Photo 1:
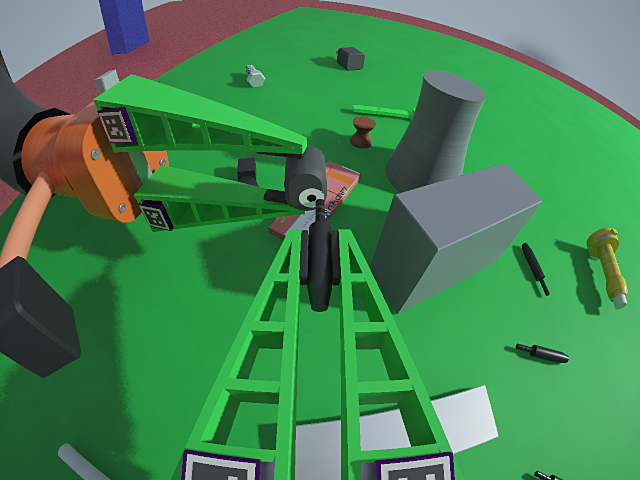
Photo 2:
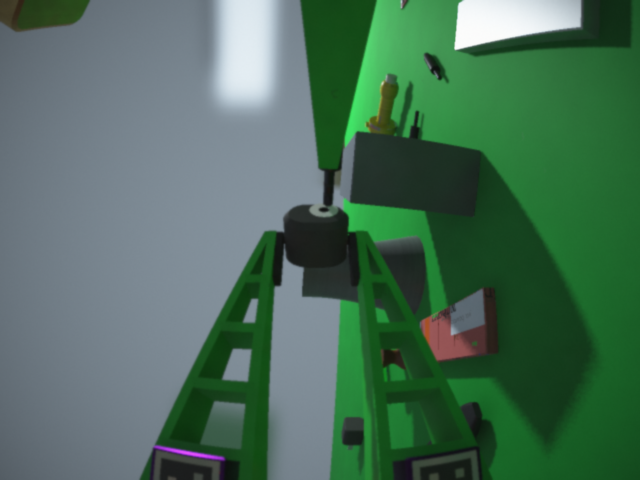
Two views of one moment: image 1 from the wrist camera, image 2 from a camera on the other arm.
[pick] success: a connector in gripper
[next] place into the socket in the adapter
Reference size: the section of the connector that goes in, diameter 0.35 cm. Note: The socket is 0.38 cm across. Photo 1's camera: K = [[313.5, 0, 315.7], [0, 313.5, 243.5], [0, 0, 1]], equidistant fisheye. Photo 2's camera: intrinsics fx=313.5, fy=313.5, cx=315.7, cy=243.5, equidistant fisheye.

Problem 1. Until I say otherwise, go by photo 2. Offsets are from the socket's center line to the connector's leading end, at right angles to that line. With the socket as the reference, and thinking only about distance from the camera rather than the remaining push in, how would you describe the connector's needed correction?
Closer to the camera
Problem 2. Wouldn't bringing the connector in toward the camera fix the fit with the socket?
Yes
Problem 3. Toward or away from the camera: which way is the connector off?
Away from the camera
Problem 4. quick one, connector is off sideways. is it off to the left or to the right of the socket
to the right
